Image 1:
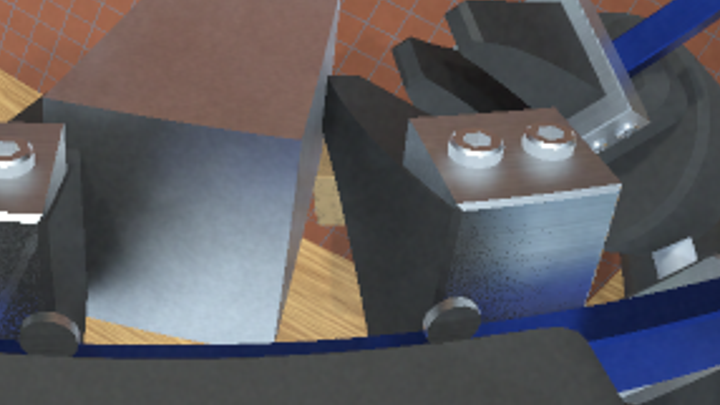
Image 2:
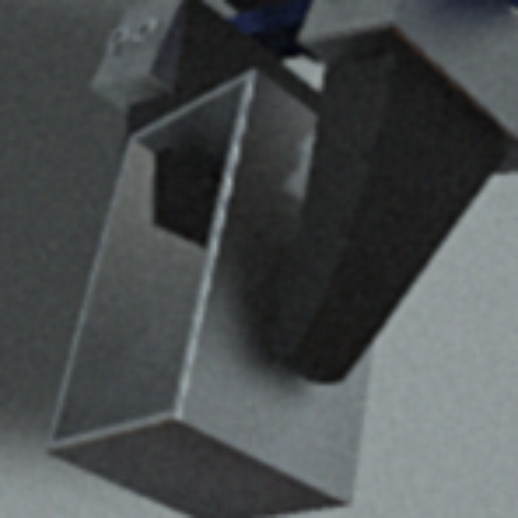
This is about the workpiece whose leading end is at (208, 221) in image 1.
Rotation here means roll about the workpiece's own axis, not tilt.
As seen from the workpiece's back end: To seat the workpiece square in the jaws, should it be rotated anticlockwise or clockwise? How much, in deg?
16° anticlockwise

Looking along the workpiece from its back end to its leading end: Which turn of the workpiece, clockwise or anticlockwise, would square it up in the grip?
anticlockwise

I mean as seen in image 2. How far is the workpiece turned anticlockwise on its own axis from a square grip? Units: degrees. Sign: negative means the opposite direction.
16
